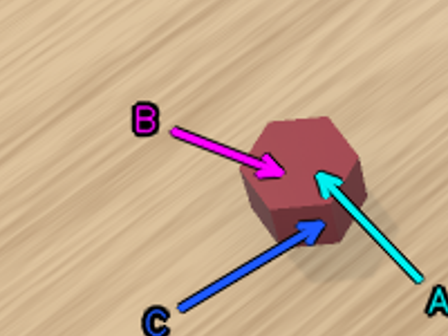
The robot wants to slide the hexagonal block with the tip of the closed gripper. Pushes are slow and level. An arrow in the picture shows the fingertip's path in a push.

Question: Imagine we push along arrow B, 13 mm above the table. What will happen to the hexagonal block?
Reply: It slides along with almost no turn.
